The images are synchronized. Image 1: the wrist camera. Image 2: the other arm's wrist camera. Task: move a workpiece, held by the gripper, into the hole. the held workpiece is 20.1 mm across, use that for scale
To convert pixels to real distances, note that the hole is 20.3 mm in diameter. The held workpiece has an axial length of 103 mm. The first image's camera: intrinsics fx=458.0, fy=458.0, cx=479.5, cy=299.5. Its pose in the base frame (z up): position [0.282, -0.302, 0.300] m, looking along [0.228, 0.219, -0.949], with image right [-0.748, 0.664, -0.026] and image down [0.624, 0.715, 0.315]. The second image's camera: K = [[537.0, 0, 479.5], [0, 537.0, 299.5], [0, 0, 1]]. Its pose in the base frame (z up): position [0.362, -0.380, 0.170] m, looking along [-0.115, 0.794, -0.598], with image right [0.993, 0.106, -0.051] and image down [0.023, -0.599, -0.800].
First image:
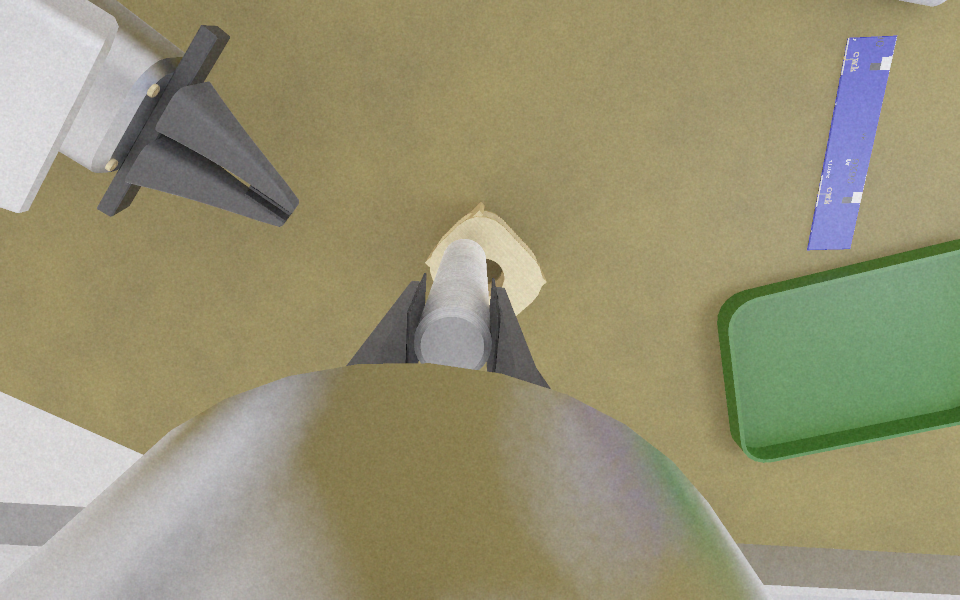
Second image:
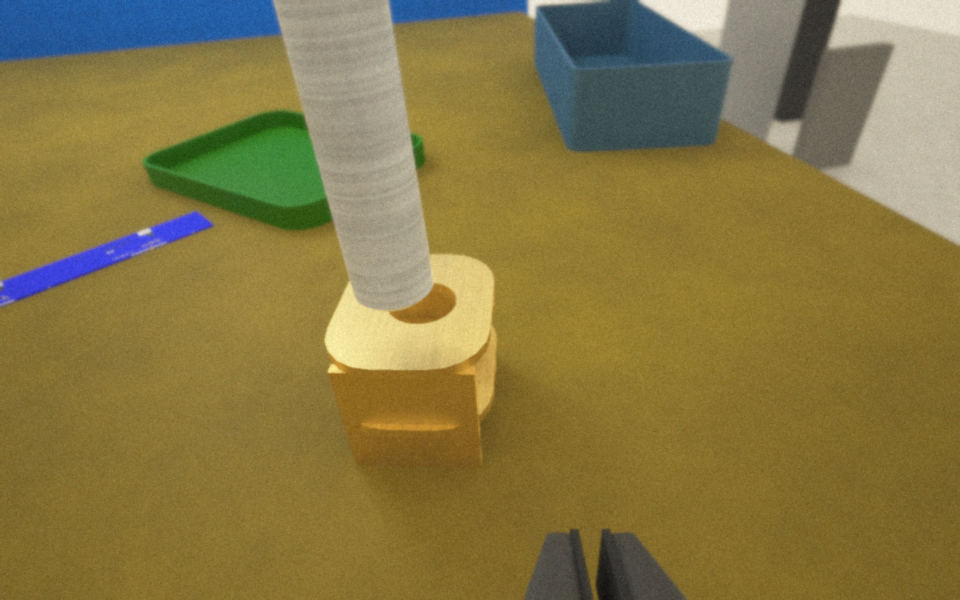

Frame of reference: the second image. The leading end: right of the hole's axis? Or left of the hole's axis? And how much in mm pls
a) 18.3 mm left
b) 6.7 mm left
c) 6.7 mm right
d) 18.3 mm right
b

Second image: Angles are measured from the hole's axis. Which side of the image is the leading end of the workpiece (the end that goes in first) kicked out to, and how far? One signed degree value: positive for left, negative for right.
-2°

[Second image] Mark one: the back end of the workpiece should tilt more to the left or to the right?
right

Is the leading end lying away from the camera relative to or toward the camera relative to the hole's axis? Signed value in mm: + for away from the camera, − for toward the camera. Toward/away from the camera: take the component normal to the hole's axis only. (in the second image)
-14.7

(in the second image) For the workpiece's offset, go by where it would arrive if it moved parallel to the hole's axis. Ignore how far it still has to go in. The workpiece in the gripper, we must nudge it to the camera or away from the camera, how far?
Away from the camera, 14.7 mm.

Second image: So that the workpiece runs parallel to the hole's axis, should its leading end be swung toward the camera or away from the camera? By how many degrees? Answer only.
1 degree away
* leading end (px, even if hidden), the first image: [464, 259]
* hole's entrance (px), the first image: [484, 278]
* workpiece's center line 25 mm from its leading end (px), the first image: [462, 272]
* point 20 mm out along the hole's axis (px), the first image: [483, 289]
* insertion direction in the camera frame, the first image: [0.03, -0.31, 0.95]
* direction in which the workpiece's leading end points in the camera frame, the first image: [0.00, -0.30, 0.95]
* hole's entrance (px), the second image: [422, 302]
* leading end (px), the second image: [395, 292]
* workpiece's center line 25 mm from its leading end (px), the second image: [375, 201]
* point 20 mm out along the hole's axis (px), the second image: [413, 243]
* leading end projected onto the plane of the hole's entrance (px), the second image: [403, 337]
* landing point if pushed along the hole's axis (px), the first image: [466, 252]

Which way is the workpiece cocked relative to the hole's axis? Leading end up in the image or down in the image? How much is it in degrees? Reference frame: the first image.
1 degree down
